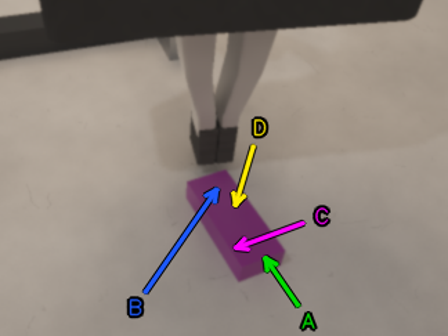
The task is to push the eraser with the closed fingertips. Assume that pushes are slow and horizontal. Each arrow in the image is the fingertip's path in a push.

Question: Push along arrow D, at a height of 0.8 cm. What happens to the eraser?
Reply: It slides, and turns counterclockwise by about 25° (seen from above).
